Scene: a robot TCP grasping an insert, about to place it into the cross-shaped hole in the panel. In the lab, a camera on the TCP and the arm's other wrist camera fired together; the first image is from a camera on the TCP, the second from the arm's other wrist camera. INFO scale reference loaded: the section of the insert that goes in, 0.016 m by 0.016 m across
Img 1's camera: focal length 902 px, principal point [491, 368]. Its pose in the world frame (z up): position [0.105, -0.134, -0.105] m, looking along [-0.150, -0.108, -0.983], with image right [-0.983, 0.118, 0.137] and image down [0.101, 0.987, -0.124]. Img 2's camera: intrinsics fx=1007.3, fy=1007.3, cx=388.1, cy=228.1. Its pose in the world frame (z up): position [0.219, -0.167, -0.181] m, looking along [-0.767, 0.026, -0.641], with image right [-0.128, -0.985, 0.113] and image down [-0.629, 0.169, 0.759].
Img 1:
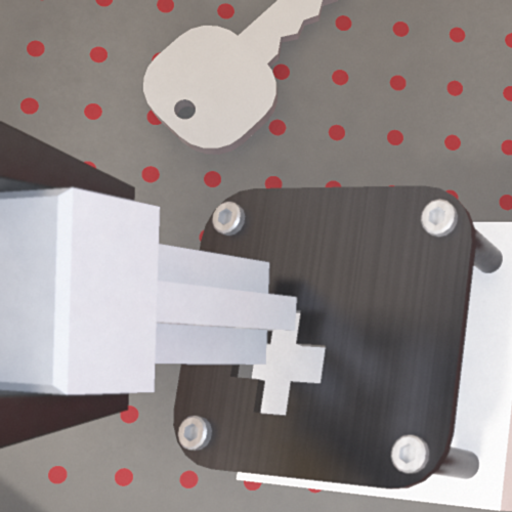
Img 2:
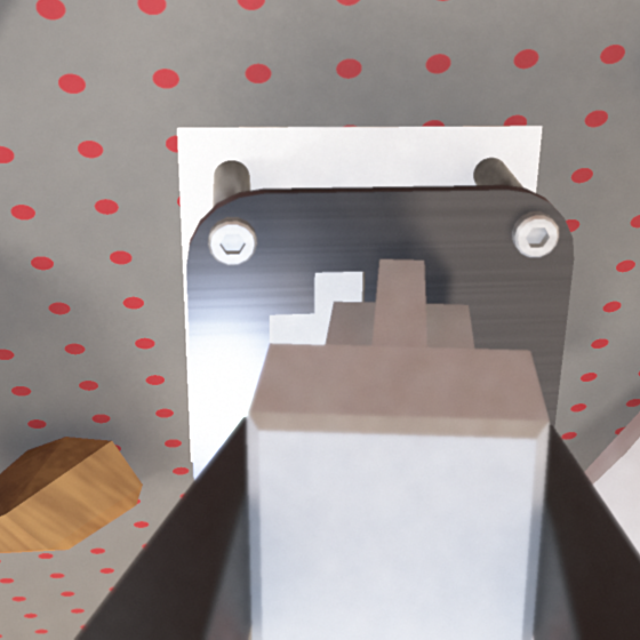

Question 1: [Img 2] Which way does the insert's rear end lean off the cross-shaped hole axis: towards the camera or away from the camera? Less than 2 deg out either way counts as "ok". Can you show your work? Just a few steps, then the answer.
If it were straight, the insert would be seen about 29° from end-on
It's seen about 23° from end-on
Its rear end leans 29 - 23 = 6° towards the camera, so its leading end points away from the camera
Answer: towards

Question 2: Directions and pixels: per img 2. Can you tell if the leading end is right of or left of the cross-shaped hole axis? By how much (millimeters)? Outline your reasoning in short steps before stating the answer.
Leading end at [400, 320], cross-shaped hole at [338, 334]
Gap along the axis ≈ 2.7 mm
Pushed straight in, it lands at [396, 310]
Its miss has a component of 62.4 px right
Scale that way ≈ 8.15 px/mm
Offset = 62.4 / 8.15 = 7.7 mm
Answer: right, 7.7 mm

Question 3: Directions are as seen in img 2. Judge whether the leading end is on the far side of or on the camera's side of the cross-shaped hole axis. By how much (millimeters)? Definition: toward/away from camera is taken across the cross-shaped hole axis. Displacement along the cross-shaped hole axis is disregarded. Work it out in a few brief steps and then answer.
Img 2: leading end at [400, 320], cross-shaped hole at [338, 334]
Img 1: leading end at [257, 313], cross-shaped hole at [276, 361]
Let g be the gap along the axis, d the offset away from img 2's camera, and s the offset to the right in img 2
s ≈ 7.7 mm
In img 2 it looks 0.0 mm out along the axis: 0.48 g + 0.88 d - 0.06 s = 0.0
In img 1 it looks 5.2 mm out along the axis: 0.57 g - 0.73 d + 0.38 s = 5.2
Solving: g = 2.7 mm, d = -1.0 mm
Answer: camera's side, 1.0 mm

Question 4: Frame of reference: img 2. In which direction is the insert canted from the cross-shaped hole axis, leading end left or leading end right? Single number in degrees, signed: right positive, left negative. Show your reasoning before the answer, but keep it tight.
Leading end at [400, 320]
30 mm back along its center line: [396, 447]
If it were straight, that would be at [451, 467]
The difference has a component of 47.1 px left
At about 10.81 px/mm, that's 47.1 / 10.81 = 4.4 mm
Its rear end leans asin(4.4 / 30) = 8° that way, so its leading end points right
Answer: 8
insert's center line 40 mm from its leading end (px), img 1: [38, 294]
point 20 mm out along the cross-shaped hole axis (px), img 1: [197, 336]
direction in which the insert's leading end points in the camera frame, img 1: [0.42, 0.00, 0.91]
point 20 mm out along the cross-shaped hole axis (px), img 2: [358, 424]
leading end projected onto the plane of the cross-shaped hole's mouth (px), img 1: [267, 317]

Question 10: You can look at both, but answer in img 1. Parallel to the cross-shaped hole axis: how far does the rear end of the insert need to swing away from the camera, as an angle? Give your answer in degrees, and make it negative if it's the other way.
-2

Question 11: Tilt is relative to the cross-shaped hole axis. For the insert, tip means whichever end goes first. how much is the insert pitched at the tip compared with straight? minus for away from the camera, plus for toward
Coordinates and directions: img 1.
+2°

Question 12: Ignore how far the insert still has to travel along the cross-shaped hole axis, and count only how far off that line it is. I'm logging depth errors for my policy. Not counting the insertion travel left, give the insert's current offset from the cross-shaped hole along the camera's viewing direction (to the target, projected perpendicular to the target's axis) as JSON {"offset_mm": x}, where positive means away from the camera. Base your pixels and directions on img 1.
{"offset_mm": 4.7}

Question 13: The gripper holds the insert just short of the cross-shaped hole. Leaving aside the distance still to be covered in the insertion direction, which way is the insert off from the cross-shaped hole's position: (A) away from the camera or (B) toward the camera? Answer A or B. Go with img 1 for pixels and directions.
A
